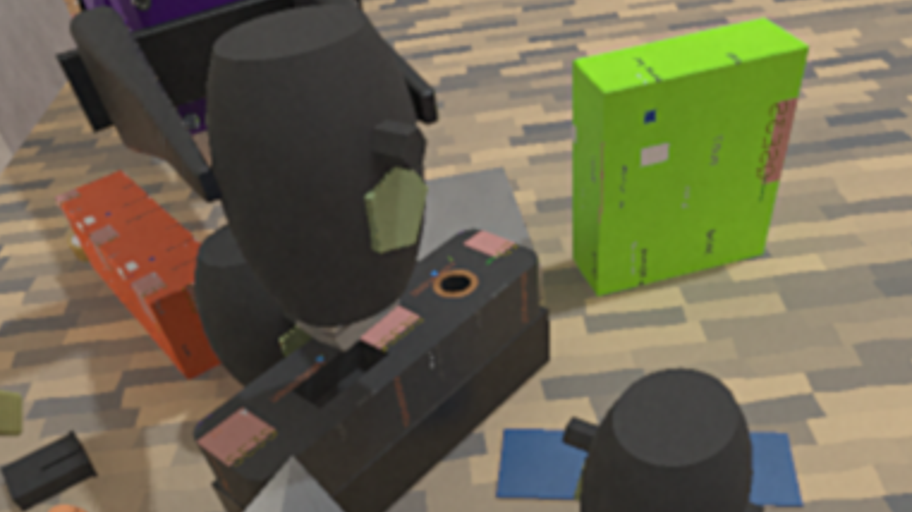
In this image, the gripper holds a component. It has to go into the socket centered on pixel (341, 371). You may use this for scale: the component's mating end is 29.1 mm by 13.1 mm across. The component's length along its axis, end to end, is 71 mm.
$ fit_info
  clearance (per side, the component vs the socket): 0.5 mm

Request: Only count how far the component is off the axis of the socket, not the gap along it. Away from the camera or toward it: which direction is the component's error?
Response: Toward the camera.
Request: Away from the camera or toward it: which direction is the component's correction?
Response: Away from the camera.
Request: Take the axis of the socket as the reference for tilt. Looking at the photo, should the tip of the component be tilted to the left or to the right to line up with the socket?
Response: To the right.
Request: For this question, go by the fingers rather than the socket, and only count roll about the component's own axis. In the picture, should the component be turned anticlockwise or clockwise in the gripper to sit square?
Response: clockwise
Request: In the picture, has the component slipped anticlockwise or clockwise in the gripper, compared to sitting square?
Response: anticlockwise
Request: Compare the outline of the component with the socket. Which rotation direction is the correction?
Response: Clockwise
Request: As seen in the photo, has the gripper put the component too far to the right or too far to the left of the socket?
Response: It has put it too far to the right.
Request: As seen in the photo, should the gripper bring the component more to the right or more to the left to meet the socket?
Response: It should bring it more to the left.
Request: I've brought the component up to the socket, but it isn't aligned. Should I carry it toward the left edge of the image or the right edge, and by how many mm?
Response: The left edge, 8.5 mm
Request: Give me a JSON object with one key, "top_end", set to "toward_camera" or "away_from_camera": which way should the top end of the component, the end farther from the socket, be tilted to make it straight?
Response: {"top_end": "toward_camera"}
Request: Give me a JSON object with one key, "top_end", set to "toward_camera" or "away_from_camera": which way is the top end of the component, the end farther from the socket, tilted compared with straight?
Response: {"top_end": "away_from_camera"}
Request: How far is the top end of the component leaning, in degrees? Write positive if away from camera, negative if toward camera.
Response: +2°
